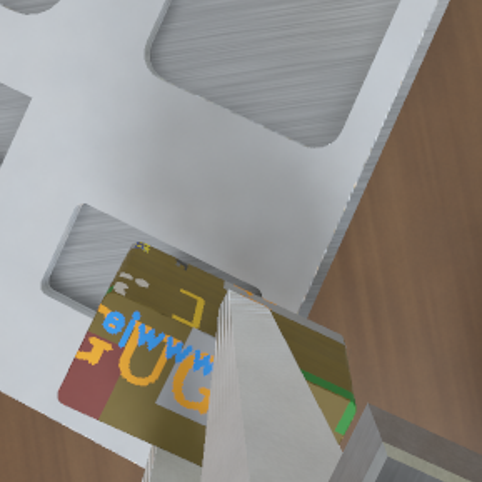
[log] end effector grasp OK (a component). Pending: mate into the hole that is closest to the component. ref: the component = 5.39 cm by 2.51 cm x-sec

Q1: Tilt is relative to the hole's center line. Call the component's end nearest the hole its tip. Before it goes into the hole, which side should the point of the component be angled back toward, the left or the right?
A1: It should be angled back toward the right.

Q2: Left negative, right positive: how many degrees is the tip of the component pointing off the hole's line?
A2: -7°

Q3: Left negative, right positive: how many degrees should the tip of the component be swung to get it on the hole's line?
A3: 7°

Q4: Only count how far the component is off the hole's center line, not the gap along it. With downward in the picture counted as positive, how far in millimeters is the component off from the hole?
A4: +4.2 mm

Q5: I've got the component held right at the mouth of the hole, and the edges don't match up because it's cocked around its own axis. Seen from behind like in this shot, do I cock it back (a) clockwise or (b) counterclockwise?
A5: b

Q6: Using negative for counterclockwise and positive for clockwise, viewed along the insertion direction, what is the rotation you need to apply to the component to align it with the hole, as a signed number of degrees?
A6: -2°

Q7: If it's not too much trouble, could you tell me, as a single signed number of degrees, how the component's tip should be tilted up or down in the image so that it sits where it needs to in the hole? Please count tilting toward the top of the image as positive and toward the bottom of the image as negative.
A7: -10°

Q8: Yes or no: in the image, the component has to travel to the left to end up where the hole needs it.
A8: Yes
